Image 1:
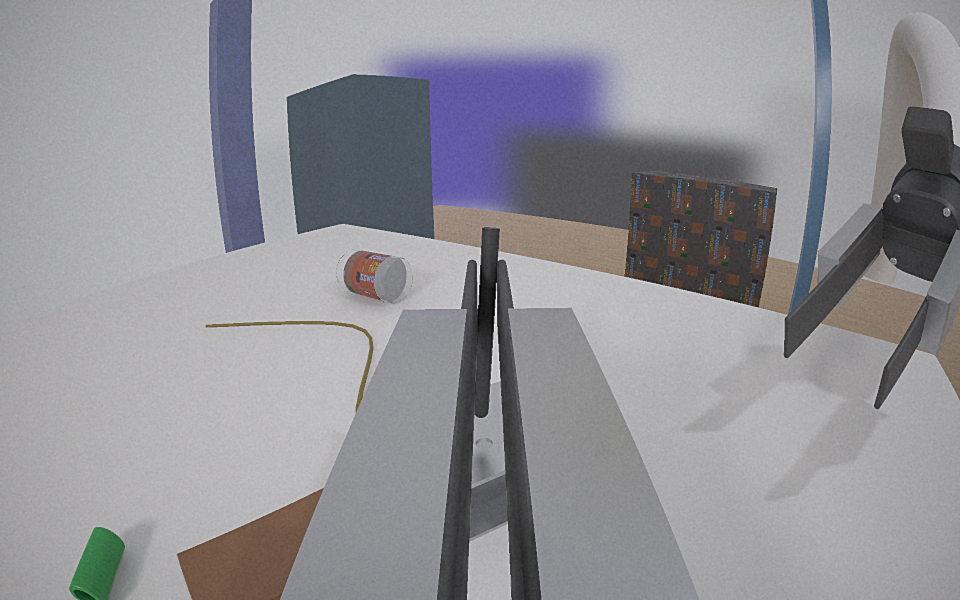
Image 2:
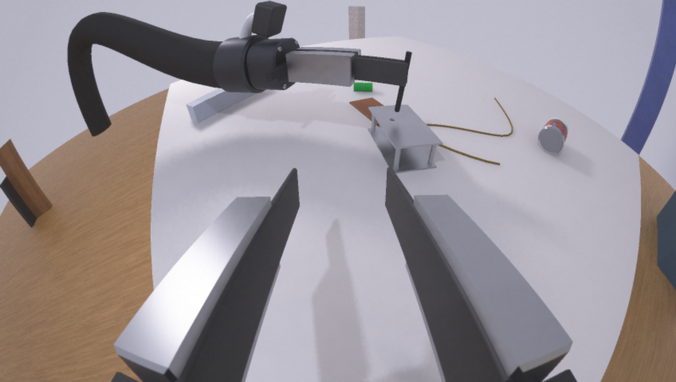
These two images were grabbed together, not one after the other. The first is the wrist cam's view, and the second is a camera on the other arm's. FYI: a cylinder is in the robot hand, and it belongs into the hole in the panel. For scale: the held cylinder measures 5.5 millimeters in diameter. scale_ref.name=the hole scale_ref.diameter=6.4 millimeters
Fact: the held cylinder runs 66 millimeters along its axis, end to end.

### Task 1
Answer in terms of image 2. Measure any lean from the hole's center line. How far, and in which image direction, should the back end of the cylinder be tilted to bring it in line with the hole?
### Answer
6° to the left

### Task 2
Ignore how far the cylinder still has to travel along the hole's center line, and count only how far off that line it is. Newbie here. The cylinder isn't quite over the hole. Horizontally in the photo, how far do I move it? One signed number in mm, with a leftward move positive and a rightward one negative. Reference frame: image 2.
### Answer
+3.8 mm

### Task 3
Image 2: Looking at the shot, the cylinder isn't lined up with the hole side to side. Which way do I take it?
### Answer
Left

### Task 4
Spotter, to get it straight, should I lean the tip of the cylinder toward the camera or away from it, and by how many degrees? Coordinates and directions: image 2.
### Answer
Toward the camera, 4°
